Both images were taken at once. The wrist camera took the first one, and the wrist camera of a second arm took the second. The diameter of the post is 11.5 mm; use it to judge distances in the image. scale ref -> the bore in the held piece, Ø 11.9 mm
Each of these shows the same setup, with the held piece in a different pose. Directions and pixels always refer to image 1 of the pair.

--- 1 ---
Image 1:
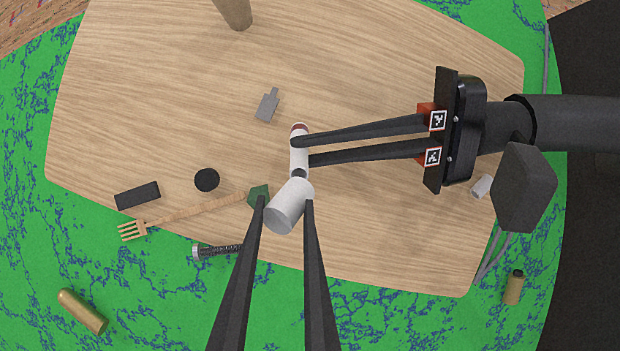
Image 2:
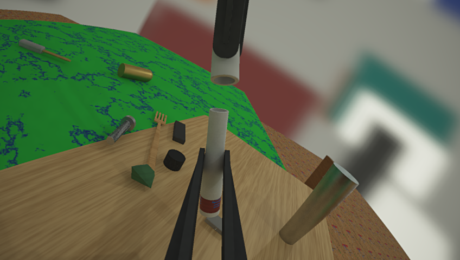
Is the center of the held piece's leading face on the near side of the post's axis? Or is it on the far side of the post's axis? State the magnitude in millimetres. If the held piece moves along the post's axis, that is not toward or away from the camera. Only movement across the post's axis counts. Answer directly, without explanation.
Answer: Near side, 1.5 mm

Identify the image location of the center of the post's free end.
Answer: (299,175)

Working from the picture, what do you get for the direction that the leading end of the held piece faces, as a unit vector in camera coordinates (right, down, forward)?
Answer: [0.42, -0.52, 0.74]

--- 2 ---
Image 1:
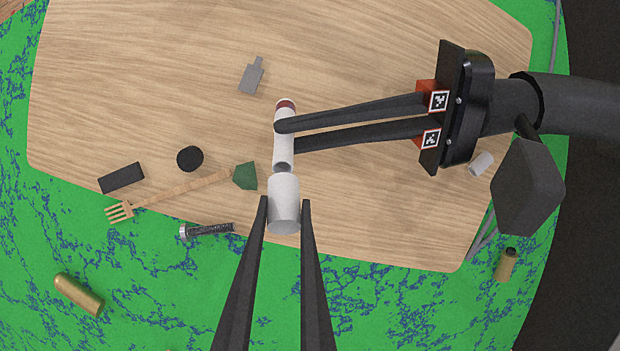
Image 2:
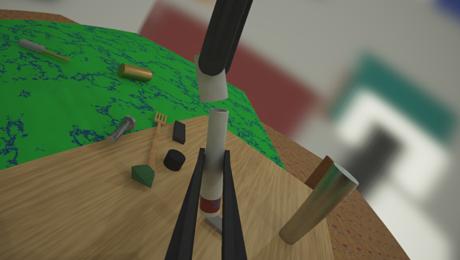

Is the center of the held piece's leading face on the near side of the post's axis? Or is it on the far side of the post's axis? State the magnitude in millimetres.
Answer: Far side, 3.4 mm

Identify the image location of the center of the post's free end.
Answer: (282,168)

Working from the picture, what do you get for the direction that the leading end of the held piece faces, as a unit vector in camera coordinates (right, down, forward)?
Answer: [-0.06, -0.80, 0.60]

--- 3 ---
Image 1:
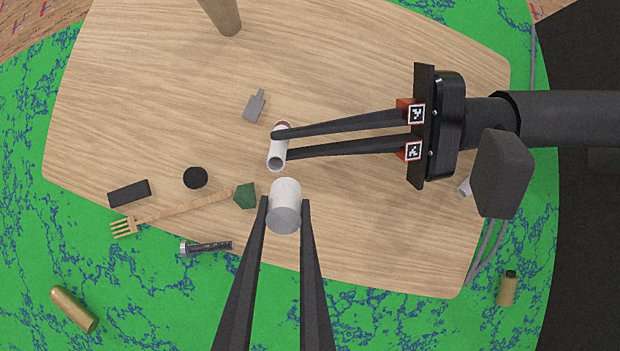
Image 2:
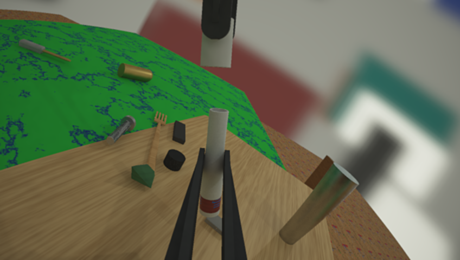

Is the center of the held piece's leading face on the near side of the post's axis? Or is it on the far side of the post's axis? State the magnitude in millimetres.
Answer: Far side, 2.7 mm

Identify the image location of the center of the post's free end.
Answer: (275,163)

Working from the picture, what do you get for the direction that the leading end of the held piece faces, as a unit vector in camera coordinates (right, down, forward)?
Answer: [-0.02, -0.49, 0.87]
